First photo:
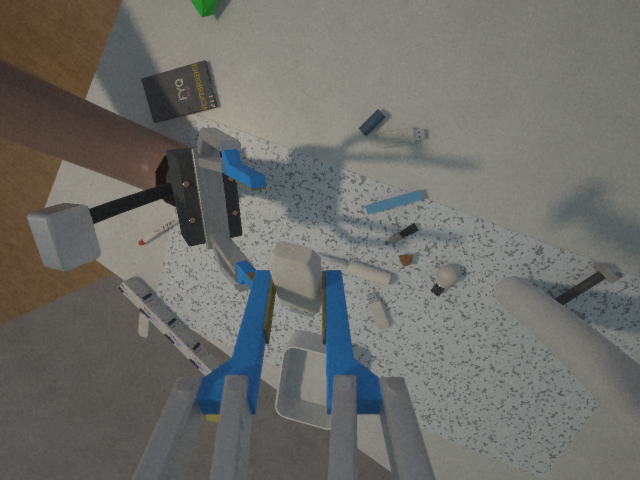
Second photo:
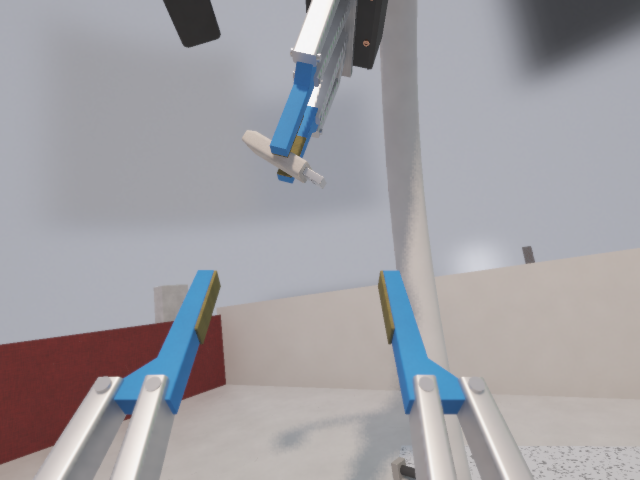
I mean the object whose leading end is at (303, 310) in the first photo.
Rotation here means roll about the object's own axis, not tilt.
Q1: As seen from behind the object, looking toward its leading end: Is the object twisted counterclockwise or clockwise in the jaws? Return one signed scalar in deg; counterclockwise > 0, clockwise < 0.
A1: -17

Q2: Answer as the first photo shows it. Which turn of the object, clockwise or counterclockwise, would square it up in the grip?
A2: counterclockwise

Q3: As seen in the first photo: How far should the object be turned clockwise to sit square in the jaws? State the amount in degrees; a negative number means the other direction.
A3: -17

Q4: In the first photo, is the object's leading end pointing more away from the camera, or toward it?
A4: away
